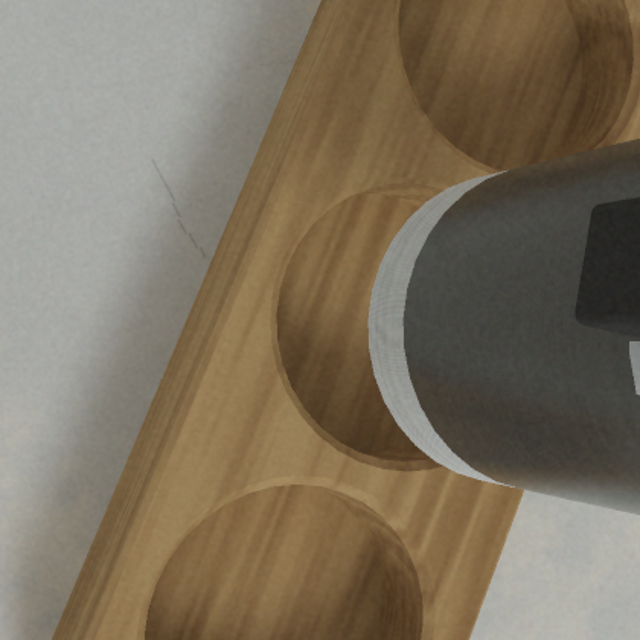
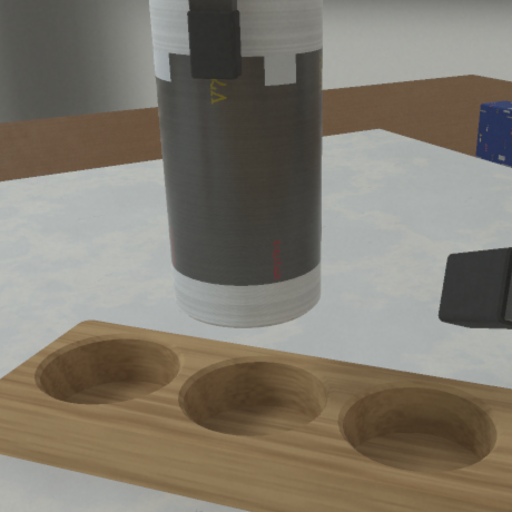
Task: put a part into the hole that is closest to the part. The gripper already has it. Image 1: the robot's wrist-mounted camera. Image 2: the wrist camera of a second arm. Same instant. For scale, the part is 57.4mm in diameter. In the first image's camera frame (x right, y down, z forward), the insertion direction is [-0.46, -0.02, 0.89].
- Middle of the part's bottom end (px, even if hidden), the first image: [506, 329]
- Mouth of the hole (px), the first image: [414, 322]
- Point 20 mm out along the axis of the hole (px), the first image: [453, 321]
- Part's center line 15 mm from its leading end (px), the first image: [545, 328]
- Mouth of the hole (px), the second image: [256, 392]
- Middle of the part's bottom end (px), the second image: [248, 298]
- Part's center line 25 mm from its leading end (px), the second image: [246, 238]
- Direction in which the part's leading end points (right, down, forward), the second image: [-0.01, 0.89, 0.45]
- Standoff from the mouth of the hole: 43 mm
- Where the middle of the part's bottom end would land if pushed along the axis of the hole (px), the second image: [252, 392]
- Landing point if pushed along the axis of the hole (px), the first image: [413, 329]

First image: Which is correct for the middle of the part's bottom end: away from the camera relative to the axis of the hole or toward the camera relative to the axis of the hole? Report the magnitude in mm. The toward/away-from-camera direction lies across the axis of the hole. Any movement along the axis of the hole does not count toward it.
0 mm
